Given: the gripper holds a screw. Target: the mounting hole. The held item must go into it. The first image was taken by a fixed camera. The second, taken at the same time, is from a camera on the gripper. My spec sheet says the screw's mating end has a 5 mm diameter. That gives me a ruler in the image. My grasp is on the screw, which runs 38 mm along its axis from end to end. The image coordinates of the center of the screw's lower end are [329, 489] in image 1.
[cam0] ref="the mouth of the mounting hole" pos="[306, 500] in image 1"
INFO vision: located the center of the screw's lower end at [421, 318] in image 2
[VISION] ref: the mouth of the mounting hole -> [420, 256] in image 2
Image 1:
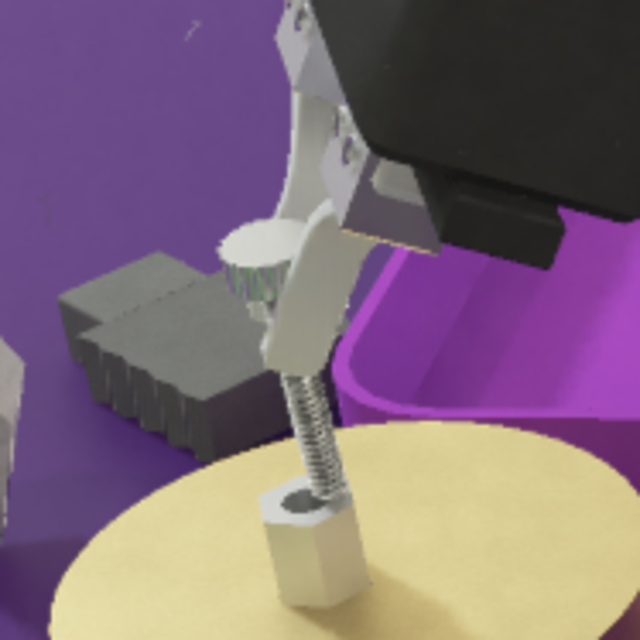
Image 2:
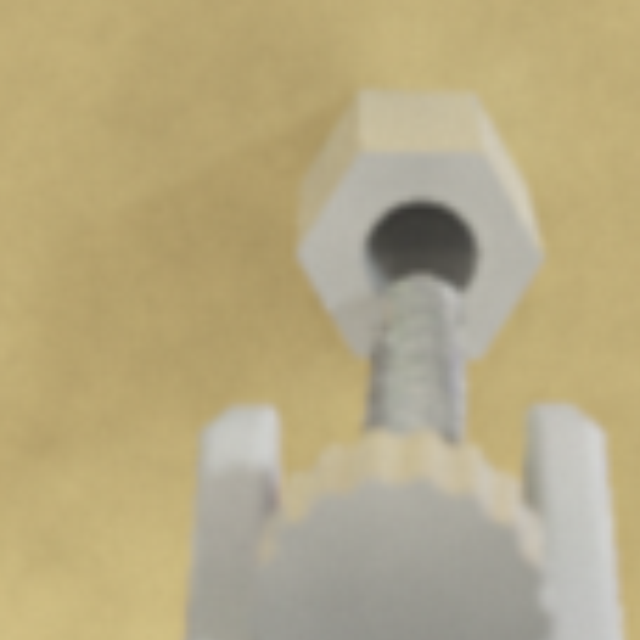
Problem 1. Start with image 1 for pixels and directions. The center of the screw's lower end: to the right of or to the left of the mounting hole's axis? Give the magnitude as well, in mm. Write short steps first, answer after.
Leading end at [329, 489], mounting hole at [306, 500]
Gap along the axis ≈ 0.8 mm
Pushed straight in, it lands at [330, 495]
Its miss has a component of 25.3 px right
Scale that way ≈ 7.73 px/mm
Offset = 25.3 / 7.73 = 3.3 mm
Answer: right, 3.3 mm

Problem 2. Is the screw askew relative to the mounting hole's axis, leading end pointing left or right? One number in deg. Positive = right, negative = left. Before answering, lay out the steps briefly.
Leading end at [329, 489]
30 mm back along its center line: [279, 295]
If it were straight, that would be at [287, 287]
The difference has a component of 9.7 px left
At about 8.01 px/mm, that's 9.7 / 8.01 = 1.2 mm
Its back end leans asin(1.2 / 30) = 2° that way, so its leading end points right
Answer: 2

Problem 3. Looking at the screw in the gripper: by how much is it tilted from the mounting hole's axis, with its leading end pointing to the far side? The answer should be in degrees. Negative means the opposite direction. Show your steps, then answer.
Leading end at [329, 489]
30 mm back along its center line: [279, 295]
If it were straight, that would be at [287, 287]
The difference has a component of 5.9 px to the near side
At about 3.54 px/mm, that's 5.9 / 3.54 = 1.7 mm
Its back end leans asin(1.7 / 30) = 3° that way, so its leading end points to the far side
Answer: 3
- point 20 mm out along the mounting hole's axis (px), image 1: [277, 367]
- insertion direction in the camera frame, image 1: [0.07, 0.83, 0.56]
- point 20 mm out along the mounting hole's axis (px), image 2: [434, 396]
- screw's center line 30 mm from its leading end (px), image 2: [405, 540]
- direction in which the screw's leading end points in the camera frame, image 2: [0.05, -0.10, 0.99]
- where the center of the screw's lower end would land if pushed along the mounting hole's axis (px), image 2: [420, 312]

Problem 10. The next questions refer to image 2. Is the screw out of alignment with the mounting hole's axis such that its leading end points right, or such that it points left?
right

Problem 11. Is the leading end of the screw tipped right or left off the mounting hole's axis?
right

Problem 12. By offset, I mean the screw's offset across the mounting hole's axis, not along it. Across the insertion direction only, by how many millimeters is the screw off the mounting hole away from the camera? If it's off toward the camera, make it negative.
+3.3 mm

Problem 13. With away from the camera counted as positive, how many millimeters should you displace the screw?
-3.3 mm
